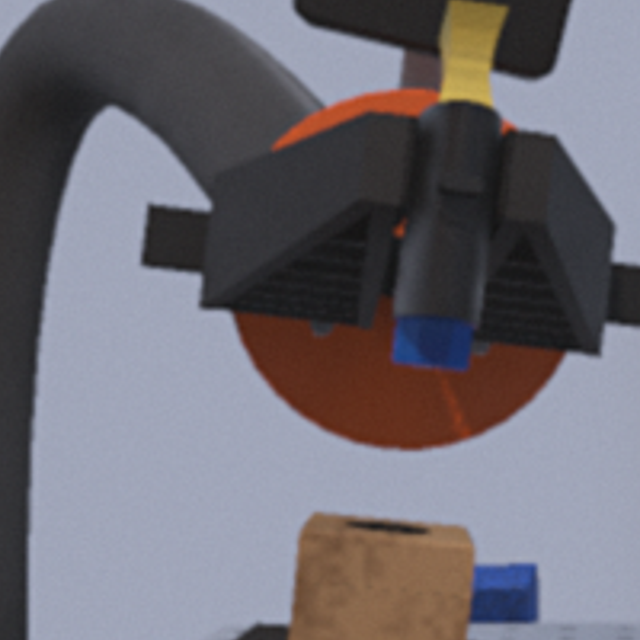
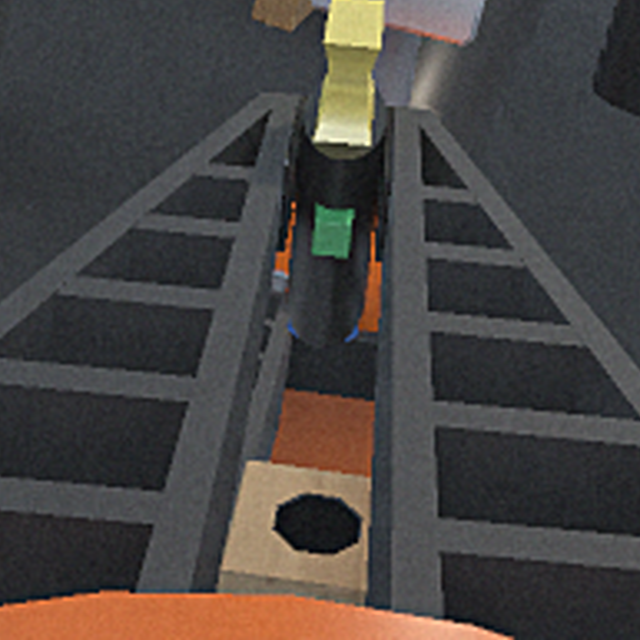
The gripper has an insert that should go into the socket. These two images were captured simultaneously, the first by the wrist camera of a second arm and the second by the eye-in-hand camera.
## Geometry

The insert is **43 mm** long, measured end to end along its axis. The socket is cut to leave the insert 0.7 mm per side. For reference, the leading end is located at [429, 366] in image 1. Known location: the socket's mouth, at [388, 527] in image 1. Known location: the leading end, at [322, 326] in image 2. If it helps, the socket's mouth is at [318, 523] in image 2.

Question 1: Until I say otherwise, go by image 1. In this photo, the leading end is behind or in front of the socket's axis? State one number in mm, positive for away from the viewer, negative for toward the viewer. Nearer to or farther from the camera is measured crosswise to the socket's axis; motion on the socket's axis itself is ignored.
-10.2

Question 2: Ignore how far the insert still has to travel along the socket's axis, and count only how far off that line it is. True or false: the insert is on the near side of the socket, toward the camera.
True

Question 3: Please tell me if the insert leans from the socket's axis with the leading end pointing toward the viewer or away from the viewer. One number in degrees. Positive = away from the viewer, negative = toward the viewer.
-1

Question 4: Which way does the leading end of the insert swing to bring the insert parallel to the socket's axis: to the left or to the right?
right

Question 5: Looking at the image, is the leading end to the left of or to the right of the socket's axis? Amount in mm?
right, 3.2 mm
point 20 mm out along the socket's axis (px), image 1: [403, 375]
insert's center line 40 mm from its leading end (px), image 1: [469, 47]
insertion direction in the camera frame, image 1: [-0.10, 1.00, 0.00]
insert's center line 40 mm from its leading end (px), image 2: [353, 41]
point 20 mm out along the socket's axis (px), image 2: [337, 382]
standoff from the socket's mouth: 21.4 mm
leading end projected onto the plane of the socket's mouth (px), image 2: [303, 469]
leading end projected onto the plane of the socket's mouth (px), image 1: [412, 538]
